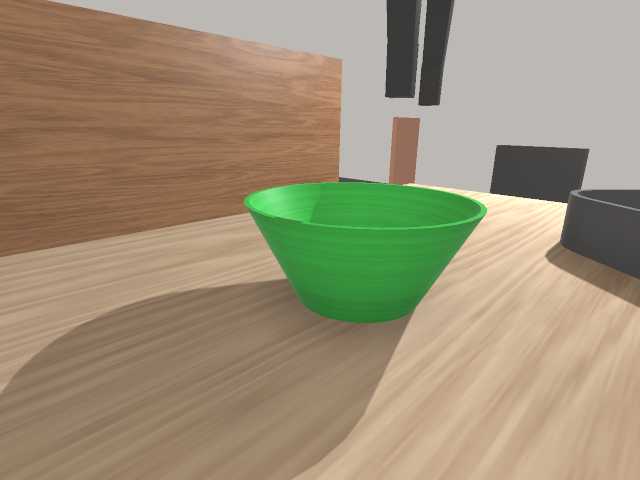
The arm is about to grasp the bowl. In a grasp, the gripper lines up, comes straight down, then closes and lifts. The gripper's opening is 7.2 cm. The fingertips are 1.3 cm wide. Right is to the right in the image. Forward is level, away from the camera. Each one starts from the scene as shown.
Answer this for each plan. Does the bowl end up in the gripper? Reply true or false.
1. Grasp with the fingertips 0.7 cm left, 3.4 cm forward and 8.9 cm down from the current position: false
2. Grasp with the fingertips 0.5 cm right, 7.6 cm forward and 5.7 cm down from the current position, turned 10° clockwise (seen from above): false
